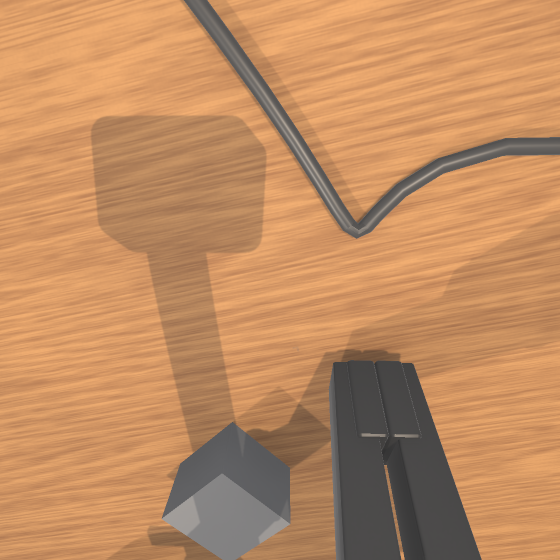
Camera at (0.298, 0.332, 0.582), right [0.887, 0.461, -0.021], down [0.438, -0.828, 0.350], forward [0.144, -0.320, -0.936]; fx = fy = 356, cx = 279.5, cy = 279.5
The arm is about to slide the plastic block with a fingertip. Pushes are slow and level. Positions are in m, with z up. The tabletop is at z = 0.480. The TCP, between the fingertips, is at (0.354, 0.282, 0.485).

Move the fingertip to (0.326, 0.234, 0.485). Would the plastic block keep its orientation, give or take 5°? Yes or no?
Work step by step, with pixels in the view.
The push goes from (369, 377) to (228, 447).
In the view, it goes mostly left.
The center of mass is at (230, 491). Projected to the push's height, it's at (232, 478).
The push's line passes above the center of mass.
Pushing left, above the center of mass, turns it counterclockwise.
Answer: No
